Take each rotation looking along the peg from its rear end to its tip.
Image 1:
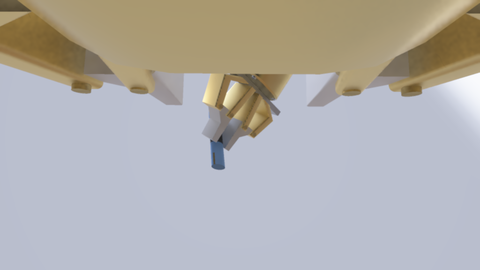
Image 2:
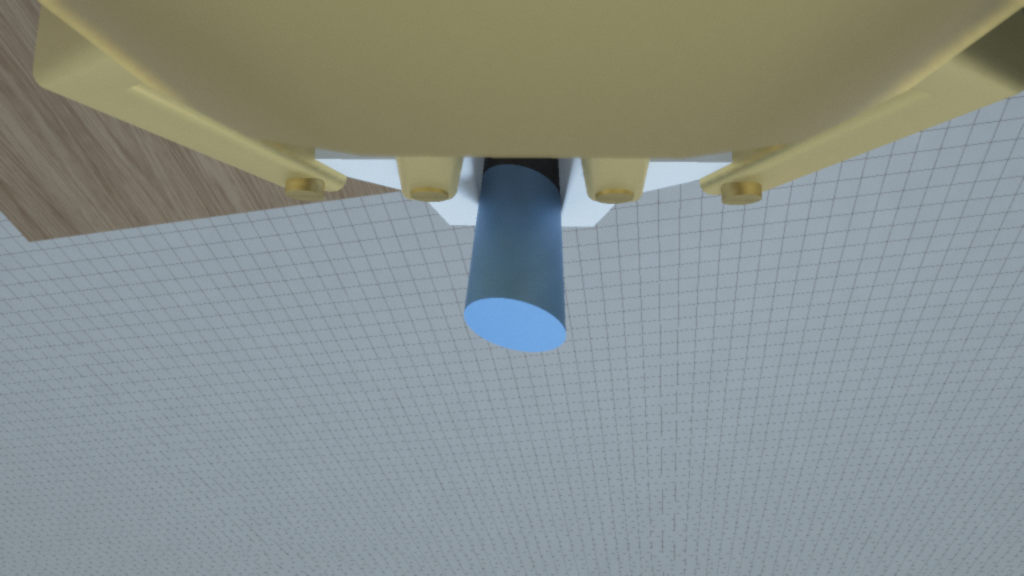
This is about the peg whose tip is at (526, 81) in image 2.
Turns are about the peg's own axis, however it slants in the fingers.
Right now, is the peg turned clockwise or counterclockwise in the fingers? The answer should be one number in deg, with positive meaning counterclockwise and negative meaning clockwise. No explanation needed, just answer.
-24
